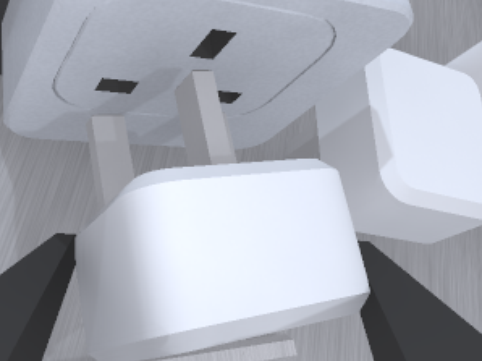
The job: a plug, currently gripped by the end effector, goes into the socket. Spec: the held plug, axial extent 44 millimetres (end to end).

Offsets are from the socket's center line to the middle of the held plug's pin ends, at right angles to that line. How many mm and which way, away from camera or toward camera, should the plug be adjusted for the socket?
6 mm toward the camera.

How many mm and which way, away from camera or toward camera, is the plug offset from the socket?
6 mm away from the camera.

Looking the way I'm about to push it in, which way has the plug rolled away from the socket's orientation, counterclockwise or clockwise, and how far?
Counterclockwise, 3°.

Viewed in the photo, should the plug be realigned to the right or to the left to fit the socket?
Right

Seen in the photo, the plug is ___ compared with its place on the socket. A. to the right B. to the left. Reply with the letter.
B

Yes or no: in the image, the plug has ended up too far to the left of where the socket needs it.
Yes

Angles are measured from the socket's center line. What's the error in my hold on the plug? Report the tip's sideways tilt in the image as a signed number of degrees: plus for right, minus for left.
-3°

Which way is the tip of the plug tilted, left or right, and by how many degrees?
Left, 3 degrees

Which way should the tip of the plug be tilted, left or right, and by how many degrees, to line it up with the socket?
Right, 3 degrees

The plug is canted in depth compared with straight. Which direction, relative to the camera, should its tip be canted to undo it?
Away from the camera

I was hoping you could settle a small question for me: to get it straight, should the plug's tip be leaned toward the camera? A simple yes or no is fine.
No
